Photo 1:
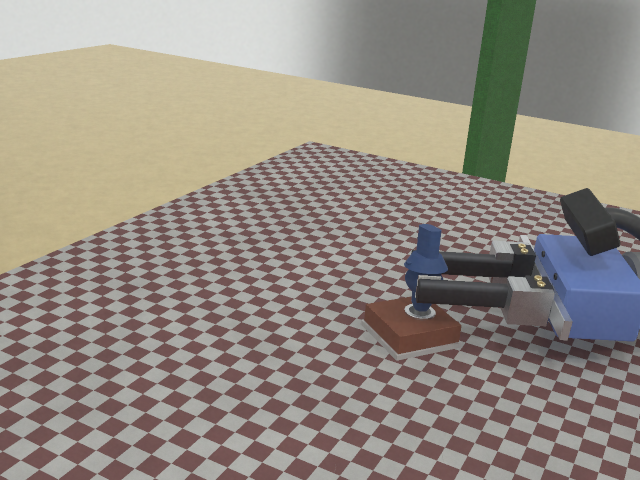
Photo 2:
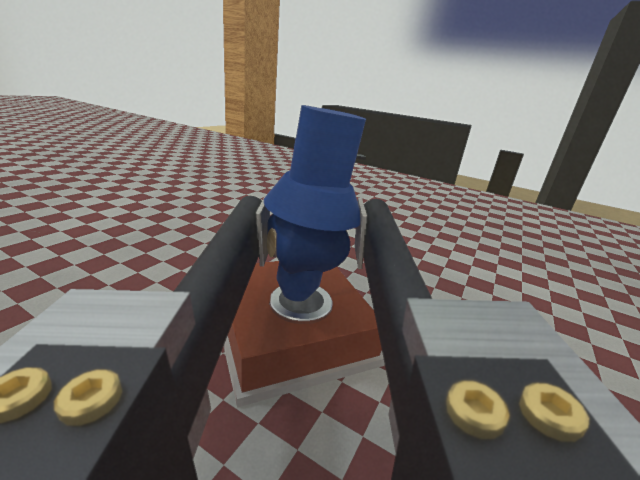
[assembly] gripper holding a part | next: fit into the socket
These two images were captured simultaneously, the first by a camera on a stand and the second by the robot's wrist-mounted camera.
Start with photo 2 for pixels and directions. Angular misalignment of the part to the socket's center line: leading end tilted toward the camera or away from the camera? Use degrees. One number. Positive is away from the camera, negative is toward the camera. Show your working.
Leading end at [295, 293]
50 mm back along its center line: [323, 163]
If it were straight, that would be at [306, 161]
The difference has a component of 0.0 px toward the camera
At about 0.72 px/mm, that's 0.0 / 0.72 = 0.0 mm
Its top leans asin(0.0 / 50) = 0° that way
=> 0
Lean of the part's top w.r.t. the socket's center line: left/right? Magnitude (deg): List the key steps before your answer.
Leading end at [295, 293]
50 mm back along its center line: [323, 163]
If it were straight, that would be at [306, 161]
The difference has a component of 16.3 px right
At about 3.19 px/mm, that's 16.3 / 3.19 = 5.1 mm
Its top leans asin(5.1 / 50) = 6° that way, so its leading end points left
=> right, 6°
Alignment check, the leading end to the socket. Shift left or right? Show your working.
Leading end at [295, 293], socket at [301, 299]
Gap along the axis ≈ 2.6 mm
Pushed straight in, it lands at [295, 298]
Its miss has a component of 6.5 px left
Scale that way ≈ 2.61 px/mm
Offset = 6.5 / 2.61 = 2.5 mm
=> right
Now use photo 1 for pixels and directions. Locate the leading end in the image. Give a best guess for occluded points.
[421, 309]
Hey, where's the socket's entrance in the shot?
[420, 310]
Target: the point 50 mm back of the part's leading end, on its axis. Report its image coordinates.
[428, 247]
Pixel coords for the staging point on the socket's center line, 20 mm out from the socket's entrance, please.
[423, 287]
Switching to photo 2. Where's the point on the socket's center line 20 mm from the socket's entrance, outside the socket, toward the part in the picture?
[306, 253]
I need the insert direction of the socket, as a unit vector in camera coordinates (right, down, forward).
[-0.10, 0.89, 0.43]
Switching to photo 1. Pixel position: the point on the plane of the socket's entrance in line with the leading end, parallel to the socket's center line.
[420, 312]
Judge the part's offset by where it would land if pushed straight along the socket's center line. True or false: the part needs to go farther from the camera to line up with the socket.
True
